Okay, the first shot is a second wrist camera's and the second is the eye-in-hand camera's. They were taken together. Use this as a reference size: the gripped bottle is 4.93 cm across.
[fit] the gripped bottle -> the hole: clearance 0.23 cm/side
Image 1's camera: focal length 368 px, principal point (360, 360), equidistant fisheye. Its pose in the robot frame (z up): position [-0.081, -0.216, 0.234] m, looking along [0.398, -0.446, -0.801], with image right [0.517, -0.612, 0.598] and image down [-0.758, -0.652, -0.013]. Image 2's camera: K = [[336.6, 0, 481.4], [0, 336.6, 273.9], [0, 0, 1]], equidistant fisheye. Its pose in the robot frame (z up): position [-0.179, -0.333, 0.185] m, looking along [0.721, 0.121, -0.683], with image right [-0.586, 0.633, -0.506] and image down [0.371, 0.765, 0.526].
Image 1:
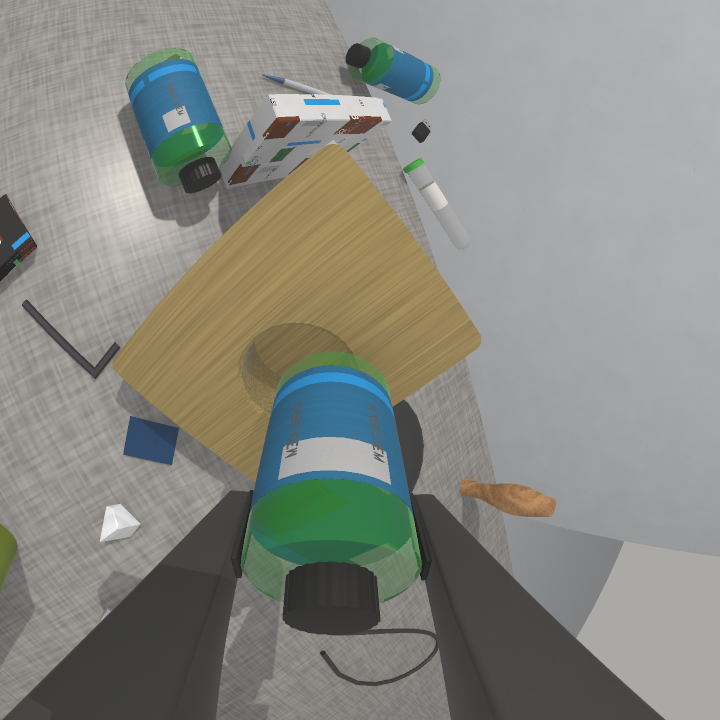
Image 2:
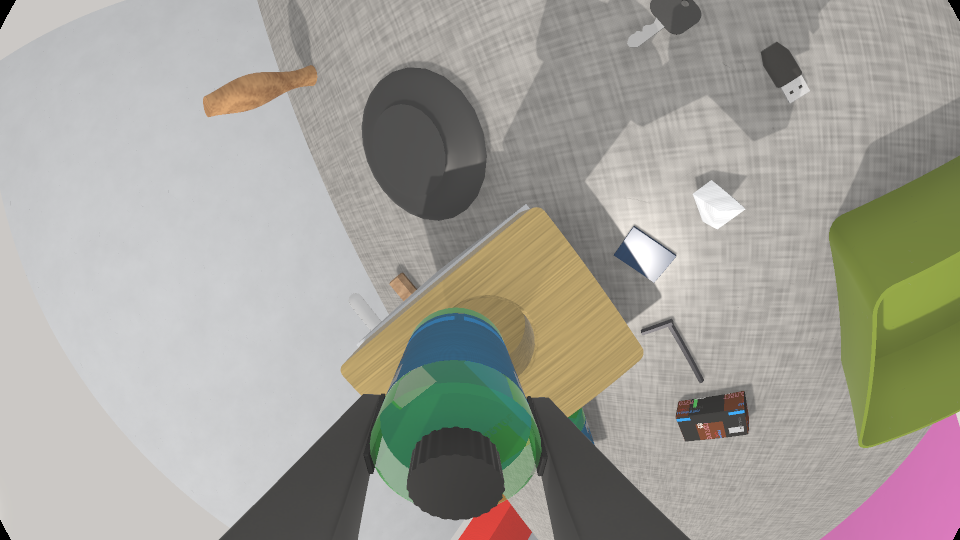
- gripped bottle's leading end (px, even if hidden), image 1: (333, 398)
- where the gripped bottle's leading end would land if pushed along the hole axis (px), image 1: (332, 380)
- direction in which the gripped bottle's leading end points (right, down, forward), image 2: [-0.07, -0.14, 0.99]
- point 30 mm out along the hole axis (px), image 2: (489, 368)
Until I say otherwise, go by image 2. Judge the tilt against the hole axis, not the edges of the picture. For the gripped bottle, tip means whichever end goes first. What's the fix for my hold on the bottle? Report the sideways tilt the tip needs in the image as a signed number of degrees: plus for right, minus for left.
3°
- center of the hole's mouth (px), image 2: (486, 346)
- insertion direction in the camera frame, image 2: [-0.02, -0.14, 0.99]
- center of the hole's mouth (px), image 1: (297, 379)
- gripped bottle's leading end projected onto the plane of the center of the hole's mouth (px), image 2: (457, 344)
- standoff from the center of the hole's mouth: 14.3 mm
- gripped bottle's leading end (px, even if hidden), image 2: (456, 353)
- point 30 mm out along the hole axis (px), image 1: (294, 420)
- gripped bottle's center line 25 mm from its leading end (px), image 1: (332, 437)
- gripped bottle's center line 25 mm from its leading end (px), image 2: (456, 374)
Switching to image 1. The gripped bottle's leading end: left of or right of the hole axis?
right
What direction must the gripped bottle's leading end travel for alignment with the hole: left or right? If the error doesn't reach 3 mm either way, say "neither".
left
